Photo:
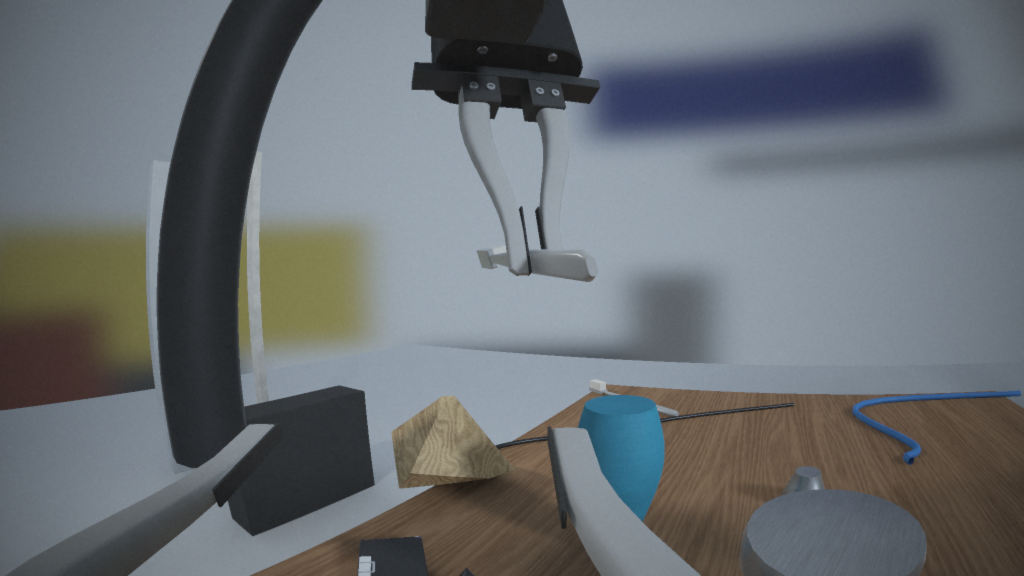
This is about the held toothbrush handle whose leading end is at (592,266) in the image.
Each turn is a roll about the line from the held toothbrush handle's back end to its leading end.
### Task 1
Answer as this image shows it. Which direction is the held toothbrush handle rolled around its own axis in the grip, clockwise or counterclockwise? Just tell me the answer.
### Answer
counterclockwise
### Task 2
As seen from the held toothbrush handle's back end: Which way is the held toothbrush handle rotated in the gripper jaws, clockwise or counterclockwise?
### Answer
clockwise
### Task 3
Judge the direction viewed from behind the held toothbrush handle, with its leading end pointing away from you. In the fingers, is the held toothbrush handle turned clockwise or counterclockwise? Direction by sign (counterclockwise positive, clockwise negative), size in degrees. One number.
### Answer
-17
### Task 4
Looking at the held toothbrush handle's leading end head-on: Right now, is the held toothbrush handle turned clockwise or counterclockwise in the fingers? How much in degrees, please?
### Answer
17 degrees counterclockwise
